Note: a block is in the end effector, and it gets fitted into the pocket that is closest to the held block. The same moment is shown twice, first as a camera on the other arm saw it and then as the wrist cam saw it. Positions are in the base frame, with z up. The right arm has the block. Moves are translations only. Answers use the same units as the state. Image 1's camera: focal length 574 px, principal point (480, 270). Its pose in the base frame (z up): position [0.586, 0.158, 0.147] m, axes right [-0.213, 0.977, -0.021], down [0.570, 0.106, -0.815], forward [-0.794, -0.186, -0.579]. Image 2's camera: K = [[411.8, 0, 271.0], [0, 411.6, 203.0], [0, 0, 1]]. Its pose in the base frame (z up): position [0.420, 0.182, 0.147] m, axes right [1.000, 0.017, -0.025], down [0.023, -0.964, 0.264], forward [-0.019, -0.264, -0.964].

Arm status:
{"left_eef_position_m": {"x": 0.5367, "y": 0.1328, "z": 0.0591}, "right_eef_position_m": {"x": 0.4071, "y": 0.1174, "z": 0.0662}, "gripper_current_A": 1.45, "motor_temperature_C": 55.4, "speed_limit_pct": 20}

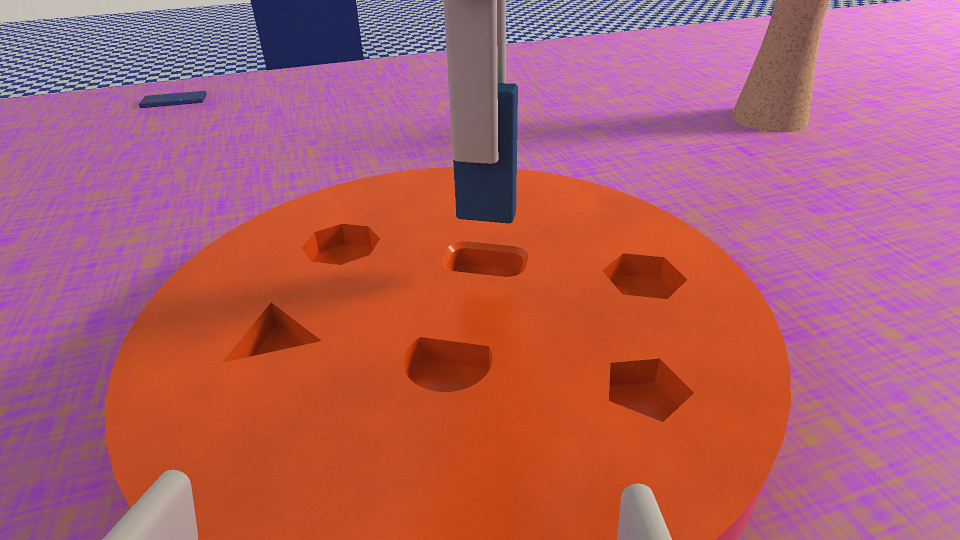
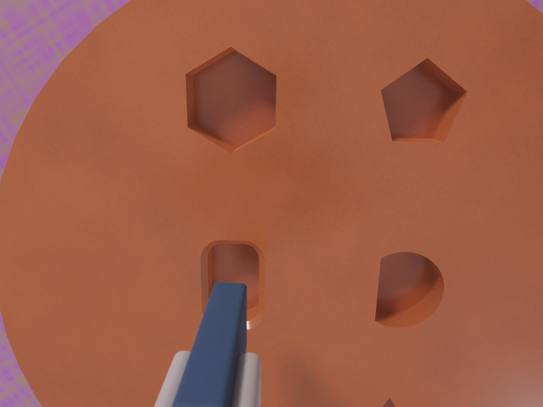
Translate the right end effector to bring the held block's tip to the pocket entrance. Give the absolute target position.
{"x": 0.4053, "y": 0.1162, "z": 0.0460}
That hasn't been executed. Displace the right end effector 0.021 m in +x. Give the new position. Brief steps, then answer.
Now at {"x": 0.4071, "y": 0.1174, "z": 0.0662}
Move by {"x": 0.0210, "y": 0.0000, "z": 0.0000}
x: 0.4071 + 0.0210 = 0.4281
y: 0.1174 + 0.0000 = 0.1174
z: 0.0662 + 0.0000 = 0.0662
Answer: {"x": 0.4281, "y": 0.1174, "z": 0.0662}
